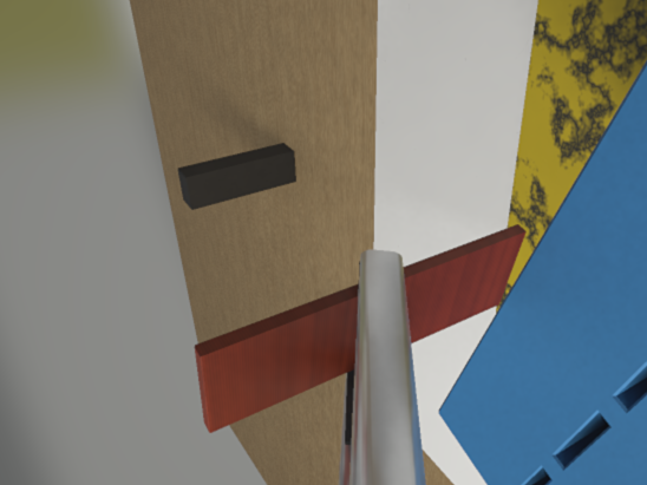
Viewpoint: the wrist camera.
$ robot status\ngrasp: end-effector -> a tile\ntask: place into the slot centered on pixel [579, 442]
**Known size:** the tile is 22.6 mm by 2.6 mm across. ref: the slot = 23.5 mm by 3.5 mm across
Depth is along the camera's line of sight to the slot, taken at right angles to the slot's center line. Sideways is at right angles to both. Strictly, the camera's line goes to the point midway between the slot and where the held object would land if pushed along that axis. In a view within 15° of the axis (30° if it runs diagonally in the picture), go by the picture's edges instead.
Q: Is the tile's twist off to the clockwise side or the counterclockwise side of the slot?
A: counterclockwise
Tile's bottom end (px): (508, 266)
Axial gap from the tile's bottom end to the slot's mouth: 2.5 mm
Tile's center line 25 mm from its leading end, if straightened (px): (417, 303)
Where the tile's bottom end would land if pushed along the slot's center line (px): (517, 262)
